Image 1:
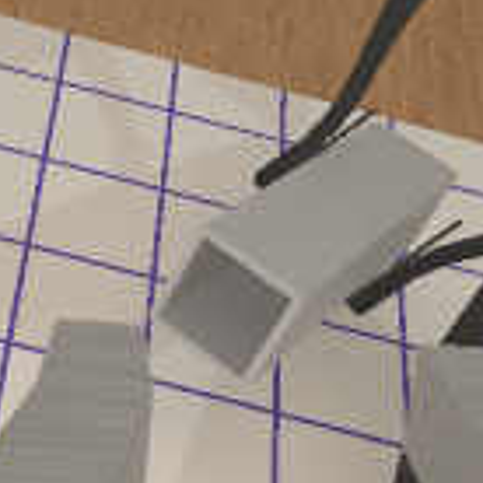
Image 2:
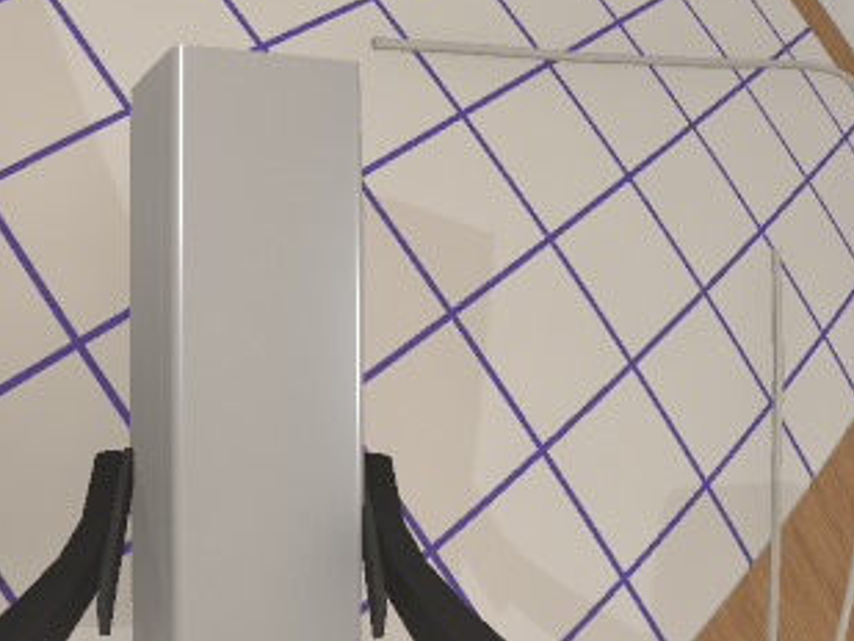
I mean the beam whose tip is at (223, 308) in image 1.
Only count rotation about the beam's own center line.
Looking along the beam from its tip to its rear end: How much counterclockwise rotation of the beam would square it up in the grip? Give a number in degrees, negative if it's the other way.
-19.4
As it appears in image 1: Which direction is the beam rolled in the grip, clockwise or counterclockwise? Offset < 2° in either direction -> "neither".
Counterclockwise
